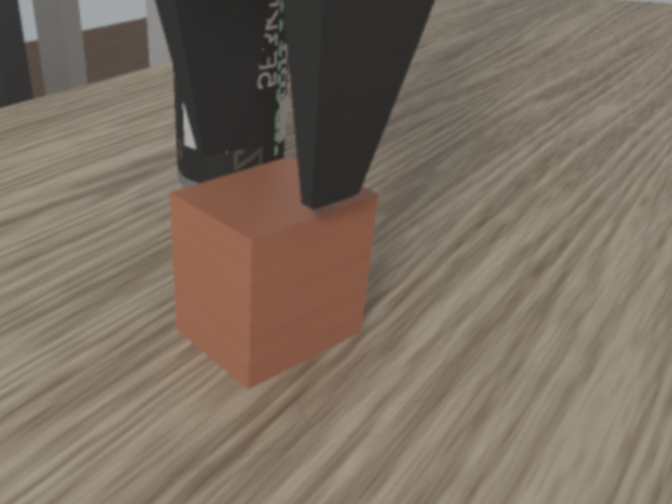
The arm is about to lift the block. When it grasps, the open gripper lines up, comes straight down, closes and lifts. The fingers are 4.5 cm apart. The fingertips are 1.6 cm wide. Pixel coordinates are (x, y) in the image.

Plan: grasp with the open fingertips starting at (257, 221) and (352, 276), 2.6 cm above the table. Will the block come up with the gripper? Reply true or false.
true
